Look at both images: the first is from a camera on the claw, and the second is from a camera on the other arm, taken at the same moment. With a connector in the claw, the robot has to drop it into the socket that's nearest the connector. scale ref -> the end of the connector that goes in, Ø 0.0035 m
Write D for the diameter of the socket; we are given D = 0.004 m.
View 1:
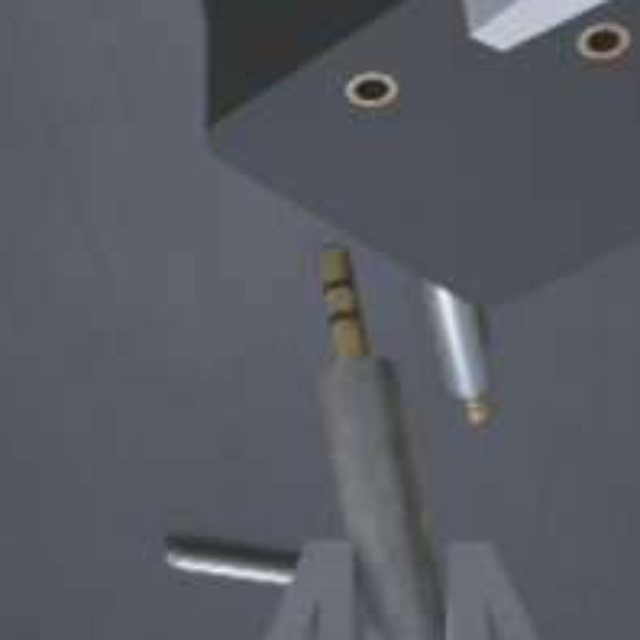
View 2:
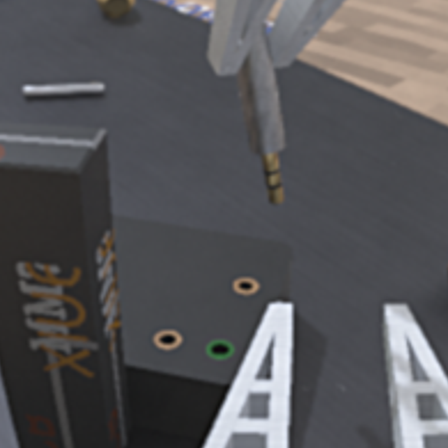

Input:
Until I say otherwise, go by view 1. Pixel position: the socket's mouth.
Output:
(371,89)
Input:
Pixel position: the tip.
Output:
(331,249)
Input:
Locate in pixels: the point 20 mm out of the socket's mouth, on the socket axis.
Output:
(383,234)
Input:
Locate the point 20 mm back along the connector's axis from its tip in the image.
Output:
(367,428)
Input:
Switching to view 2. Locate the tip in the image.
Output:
(276,201)
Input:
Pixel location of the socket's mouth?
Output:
(245,286)
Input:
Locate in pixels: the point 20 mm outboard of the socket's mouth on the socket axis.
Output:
(248,216)
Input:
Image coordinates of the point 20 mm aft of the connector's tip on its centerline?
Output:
(263,121)
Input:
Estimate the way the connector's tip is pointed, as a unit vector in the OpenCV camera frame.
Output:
[0.15, 0.86, 0.49]
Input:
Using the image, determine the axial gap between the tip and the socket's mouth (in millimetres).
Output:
24 mm
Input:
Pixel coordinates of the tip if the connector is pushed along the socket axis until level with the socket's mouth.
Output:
(271,284)
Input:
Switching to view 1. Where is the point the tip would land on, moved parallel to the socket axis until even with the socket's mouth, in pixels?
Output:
(321,76)
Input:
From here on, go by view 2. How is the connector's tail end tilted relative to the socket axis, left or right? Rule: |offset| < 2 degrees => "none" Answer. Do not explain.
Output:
Left
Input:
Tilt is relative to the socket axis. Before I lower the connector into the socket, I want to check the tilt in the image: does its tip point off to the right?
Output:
Yes
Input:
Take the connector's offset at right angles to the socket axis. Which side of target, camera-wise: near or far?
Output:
Far.
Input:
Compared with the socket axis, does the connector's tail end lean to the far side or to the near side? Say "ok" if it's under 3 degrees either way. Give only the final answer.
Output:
ok
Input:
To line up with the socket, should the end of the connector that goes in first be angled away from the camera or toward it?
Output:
away
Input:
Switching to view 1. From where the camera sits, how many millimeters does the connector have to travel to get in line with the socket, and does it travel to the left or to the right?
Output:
6 mm, to the right
